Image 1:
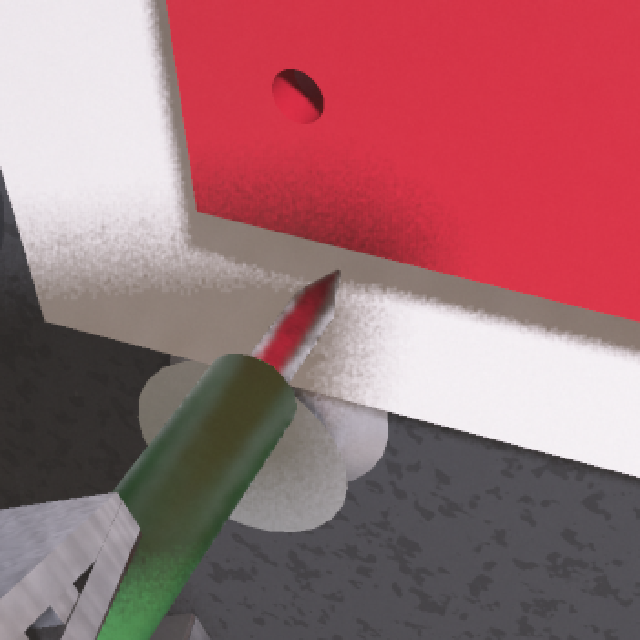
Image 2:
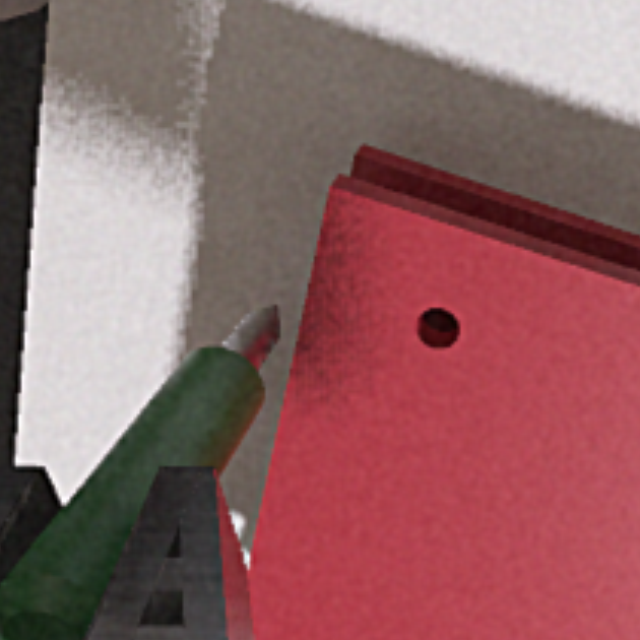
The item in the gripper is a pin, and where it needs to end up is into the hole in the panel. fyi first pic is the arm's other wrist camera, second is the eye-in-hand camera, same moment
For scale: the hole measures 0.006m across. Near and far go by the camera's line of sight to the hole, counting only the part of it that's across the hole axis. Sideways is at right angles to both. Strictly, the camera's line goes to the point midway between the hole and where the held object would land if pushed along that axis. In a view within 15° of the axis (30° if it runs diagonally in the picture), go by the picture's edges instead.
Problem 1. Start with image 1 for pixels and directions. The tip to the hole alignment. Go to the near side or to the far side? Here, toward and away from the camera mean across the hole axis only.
Near side
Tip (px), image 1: [338, 271]
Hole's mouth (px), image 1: [297, 96]
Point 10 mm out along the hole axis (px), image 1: [257, 139]
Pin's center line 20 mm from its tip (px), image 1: [268, 370]
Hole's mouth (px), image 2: [437, 328]
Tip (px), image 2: [276, 307]
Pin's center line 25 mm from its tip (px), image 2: [217, 391]
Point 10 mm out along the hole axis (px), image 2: [427, 360]
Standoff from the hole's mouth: 0 mm
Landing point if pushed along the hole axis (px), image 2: [276, 306]
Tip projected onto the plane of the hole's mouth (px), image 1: [338, 271]
